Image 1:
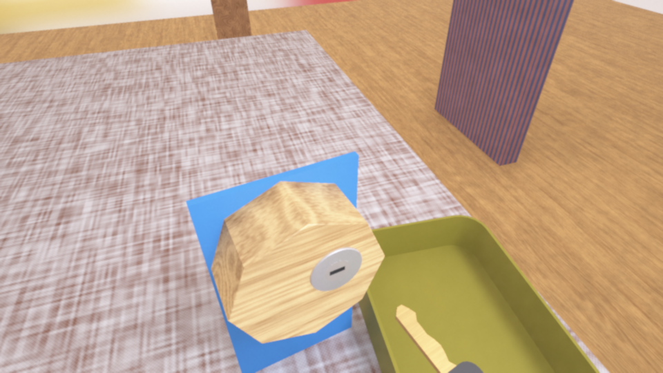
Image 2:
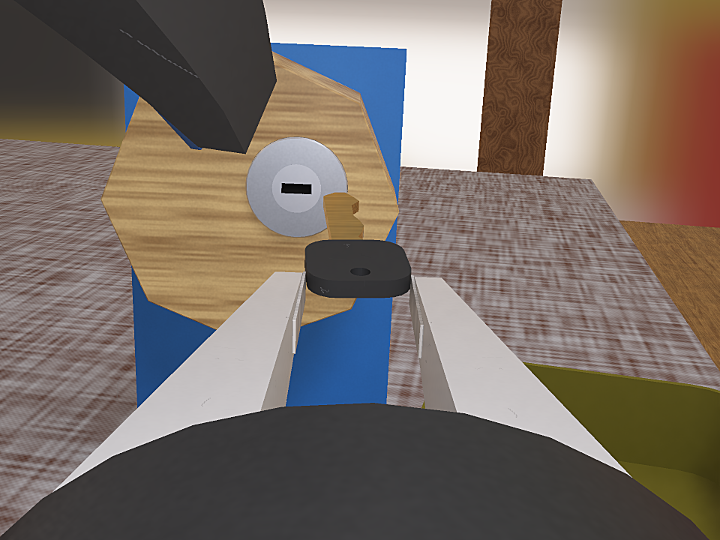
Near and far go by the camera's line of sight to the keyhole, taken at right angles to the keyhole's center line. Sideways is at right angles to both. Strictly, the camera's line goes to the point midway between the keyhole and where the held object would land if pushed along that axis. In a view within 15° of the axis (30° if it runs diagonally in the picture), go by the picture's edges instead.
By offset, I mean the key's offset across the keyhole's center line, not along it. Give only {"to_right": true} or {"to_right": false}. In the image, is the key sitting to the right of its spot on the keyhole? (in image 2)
{"to_right": true}
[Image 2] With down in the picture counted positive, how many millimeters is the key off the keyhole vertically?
-4.9 mm
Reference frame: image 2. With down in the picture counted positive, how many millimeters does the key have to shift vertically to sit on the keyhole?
4.9 mm
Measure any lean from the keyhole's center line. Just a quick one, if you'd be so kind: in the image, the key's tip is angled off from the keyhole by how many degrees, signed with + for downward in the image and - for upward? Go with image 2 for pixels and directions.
-7°
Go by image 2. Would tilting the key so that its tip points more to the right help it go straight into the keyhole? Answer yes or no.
yes
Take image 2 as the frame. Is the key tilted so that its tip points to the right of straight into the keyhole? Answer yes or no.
no
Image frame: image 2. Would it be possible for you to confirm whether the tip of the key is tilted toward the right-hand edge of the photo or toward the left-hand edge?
It is tilted toward the left-hand edge.
